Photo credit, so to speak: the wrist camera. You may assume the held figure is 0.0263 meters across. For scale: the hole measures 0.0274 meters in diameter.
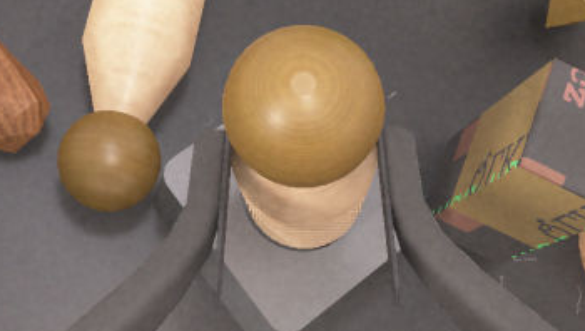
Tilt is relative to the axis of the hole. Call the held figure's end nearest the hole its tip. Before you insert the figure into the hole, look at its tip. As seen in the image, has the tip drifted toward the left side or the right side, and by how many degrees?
The right side, 14 degrees
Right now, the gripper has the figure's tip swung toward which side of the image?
Right
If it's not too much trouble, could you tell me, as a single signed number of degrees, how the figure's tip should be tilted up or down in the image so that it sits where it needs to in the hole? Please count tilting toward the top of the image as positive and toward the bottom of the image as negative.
-5°
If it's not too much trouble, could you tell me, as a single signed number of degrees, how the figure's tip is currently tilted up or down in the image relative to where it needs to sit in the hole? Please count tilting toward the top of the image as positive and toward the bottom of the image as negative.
+5°
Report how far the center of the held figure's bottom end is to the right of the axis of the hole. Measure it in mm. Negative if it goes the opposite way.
0.2
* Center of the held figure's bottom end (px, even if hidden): (304, 189)
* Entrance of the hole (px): (300, 191)
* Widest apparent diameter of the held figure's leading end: 113 px
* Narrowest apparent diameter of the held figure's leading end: 111 px
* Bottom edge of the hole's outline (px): (300, 251)
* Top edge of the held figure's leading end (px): (304, 134)
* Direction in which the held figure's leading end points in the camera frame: [0.01, 0.21, 0.98]
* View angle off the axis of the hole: 20 degrees
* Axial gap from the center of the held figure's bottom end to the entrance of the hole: 3.4 mm
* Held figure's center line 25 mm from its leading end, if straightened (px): (335, 157)
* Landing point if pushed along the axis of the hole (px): (301, 193)
